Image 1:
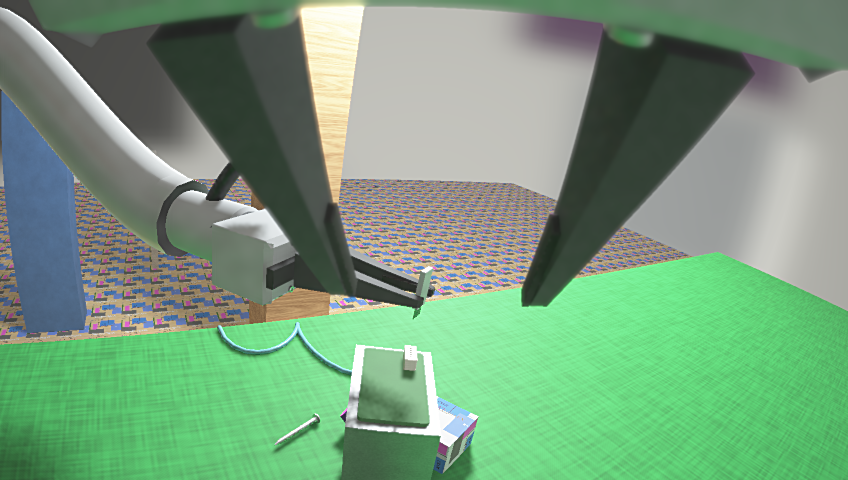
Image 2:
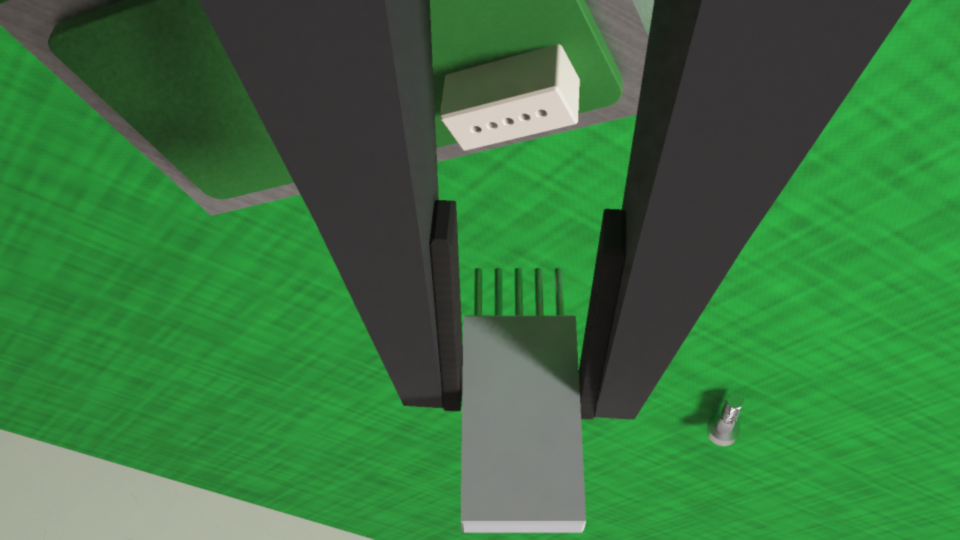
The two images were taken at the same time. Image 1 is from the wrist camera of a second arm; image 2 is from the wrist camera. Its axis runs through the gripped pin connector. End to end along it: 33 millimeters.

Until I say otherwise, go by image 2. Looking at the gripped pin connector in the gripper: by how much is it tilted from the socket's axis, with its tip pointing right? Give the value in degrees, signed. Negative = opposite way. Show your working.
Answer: Tip at [518, 269]
30 mm back along its center line: [522, 499]
If it were straight, that would be at [501, 495]
The difference has a component of 21.6 px right
At about 8.95 px/mm, that's 21.6 / 8.95 = 2.4 mm
Its tail end leans asin(2.4 / 30) = 5° that way, so its tip points left
=> -5
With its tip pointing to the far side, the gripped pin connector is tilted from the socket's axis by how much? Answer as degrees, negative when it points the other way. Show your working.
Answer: If it were straight, the gripped pin connector would be seen about 57° from end-on
It's seen about 59° from end-on
Its tail end leans 59 - 57 = 2° to the far side, so its tip points to the near side
=> -2
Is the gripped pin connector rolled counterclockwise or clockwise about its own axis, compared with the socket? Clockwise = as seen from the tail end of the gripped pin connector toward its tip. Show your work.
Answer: Across its tip, its midline runs from [474, 269] to [562, 269]
Matched to the socket, that would run from [478, 279] to [559, 260]
So it's rolled about 25° clockwise
=> Clockwise
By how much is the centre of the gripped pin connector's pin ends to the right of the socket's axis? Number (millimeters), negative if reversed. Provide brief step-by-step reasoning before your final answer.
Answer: Tip at [518, 269], socket at [508, 121]
Gap along the axis ≈ 25.7 mm
Pushed straight in, it lands at [529, 116]
Its miss has a component of 21.1 px right
Scale that way ≈ 7.1 px/mm
Offset = 21.1 / 7.1 = 3.0 mm
=> 3.0
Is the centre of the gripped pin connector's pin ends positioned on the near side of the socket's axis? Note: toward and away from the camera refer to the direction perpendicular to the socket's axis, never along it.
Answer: Yes
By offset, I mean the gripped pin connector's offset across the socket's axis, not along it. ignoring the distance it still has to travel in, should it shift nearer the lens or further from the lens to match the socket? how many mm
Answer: further from the lens, 1.5 mm
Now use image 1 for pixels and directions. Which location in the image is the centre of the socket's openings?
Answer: [410, 352]
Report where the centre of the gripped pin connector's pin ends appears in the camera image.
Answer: [416, 316]
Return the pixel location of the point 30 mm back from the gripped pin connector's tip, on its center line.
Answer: [426, 274]
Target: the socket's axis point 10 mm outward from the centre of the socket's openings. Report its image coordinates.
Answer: [412, 339]
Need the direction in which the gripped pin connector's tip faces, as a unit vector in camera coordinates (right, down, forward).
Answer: [-0.21, 0.94, 0.25]
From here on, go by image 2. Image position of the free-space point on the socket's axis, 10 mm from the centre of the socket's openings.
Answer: [503, 177]
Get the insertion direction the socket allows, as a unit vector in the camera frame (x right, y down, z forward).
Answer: [0.08, -0.84, 0.54]
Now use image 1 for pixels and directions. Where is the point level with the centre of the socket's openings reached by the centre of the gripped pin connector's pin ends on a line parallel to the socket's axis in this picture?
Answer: [410, 349]
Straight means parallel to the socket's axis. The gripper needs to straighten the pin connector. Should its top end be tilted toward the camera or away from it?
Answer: toward
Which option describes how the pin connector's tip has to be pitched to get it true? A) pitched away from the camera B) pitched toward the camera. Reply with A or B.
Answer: A
